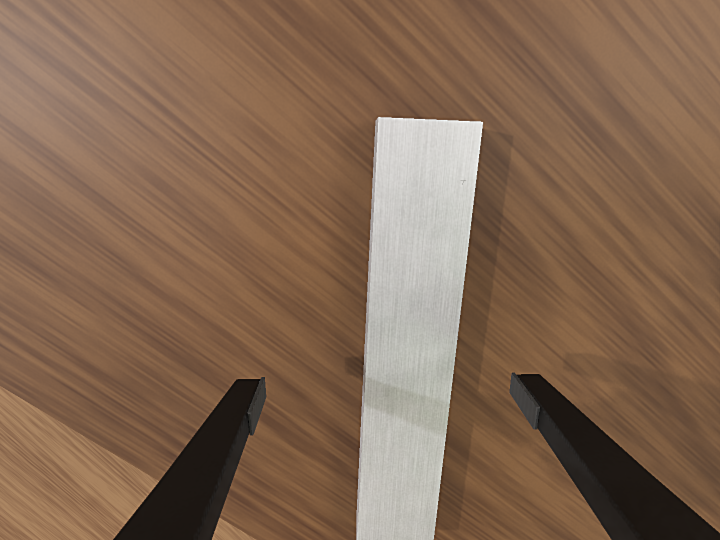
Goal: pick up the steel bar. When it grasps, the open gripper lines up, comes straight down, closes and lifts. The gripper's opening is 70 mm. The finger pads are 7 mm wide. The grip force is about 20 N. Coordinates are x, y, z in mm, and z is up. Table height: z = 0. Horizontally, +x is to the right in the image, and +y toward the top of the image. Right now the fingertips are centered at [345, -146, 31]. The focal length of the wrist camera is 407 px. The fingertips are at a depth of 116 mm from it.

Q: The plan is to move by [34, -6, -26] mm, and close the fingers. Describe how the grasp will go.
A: A finger hits the steel bar on the way in.

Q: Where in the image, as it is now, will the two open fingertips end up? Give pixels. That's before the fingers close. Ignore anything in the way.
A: [379, 358] and [576, 355]

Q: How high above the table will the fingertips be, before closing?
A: 5 mm
